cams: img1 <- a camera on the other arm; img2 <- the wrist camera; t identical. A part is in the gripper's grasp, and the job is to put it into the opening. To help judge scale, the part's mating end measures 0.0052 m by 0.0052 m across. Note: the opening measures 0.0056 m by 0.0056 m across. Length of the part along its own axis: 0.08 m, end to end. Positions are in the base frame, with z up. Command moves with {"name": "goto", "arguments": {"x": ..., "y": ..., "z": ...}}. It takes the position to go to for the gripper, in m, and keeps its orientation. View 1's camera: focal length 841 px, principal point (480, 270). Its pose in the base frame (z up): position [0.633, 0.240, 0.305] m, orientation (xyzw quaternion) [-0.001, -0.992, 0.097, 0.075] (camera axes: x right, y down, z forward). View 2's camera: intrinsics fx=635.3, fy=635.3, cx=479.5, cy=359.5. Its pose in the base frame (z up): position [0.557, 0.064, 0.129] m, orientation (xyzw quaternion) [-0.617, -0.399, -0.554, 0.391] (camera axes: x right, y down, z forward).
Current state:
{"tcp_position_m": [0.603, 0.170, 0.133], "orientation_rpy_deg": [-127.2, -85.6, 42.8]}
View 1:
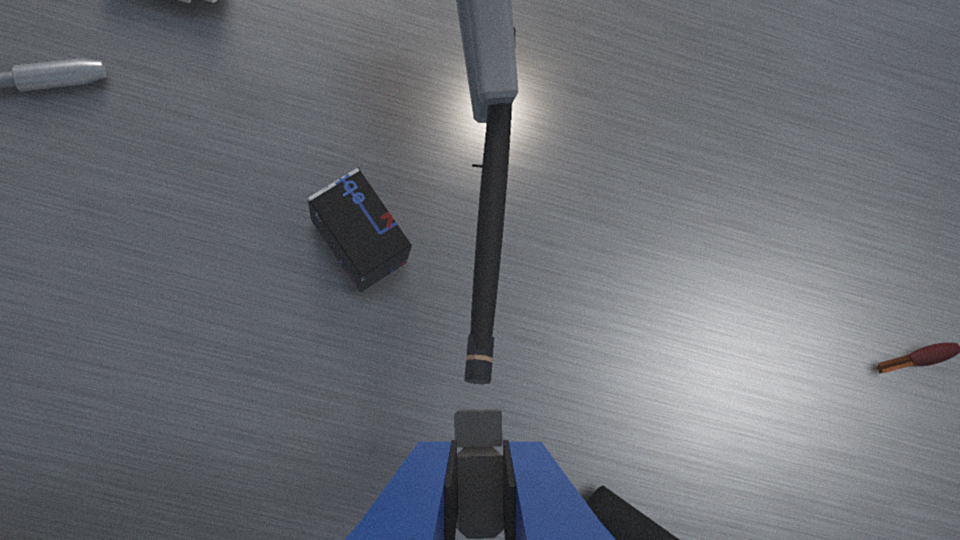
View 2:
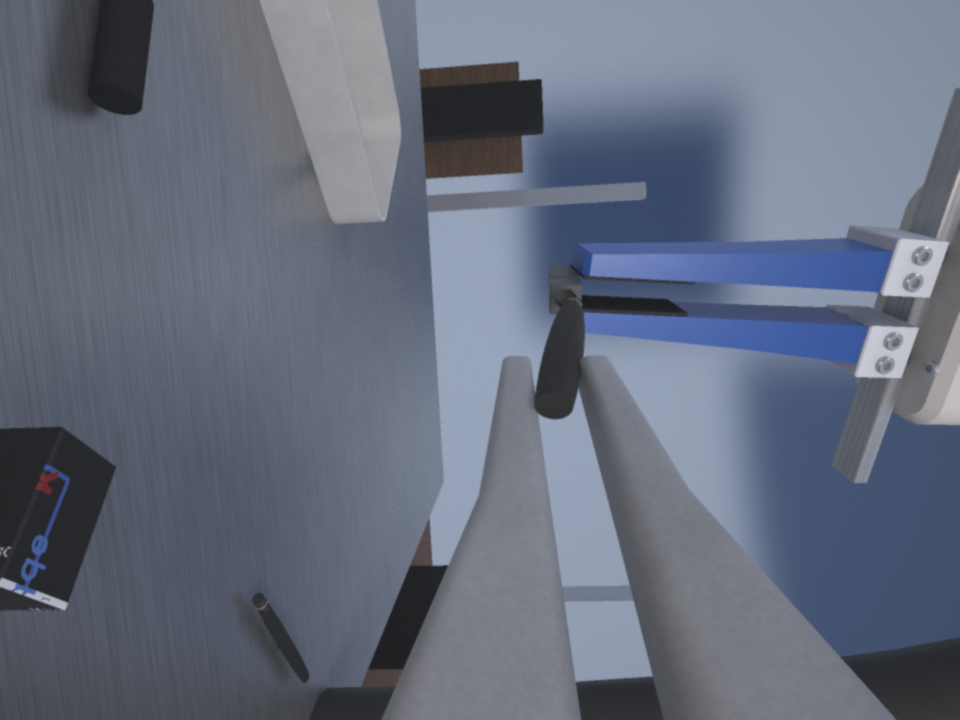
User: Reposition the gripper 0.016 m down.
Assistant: {"name": "goto", "arguments": {"x": 0.603, "y": 0.170, "z": 0.117}}
